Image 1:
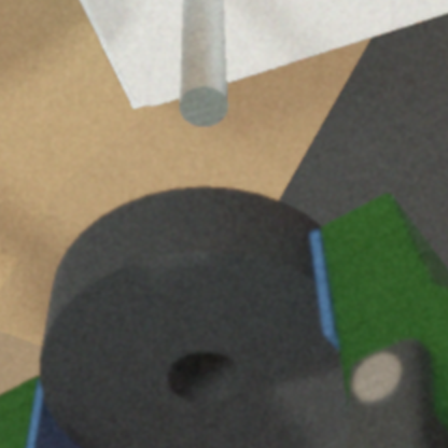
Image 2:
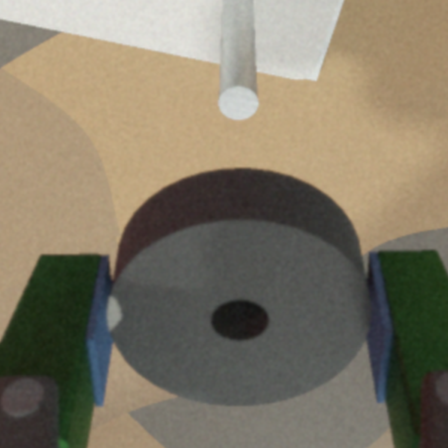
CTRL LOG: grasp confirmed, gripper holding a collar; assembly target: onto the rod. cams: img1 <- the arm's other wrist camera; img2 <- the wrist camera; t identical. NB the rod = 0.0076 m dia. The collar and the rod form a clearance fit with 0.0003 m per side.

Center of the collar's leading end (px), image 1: (204, 305)
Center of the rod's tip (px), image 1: (203, 106)
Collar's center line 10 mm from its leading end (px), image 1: (204, 370)
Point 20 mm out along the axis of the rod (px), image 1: (204, 187)
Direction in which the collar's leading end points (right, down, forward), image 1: [-0.02, -0.51, 0.86]
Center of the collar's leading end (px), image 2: (239, 262)
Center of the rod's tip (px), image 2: (238, 103)
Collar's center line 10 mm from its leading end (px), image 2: (239, 314)
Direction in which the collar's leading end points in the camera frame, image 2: [-0.02, -0.51, 0.86]
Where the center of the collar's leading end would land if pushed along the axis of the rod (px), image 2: (238, 103)
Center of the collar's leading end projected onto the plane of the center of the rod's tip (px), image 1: (203, 106)
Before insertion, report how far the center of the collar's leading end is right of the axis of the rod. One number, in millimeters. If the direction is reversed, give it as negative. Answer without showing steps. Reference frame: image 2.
0.0
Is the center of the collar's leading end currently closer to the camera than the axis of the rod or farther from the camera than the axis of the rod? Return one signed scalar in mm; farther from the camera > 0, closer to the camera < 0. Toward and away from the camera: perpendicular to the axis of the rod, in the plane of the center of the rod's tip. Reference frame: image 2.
0.0
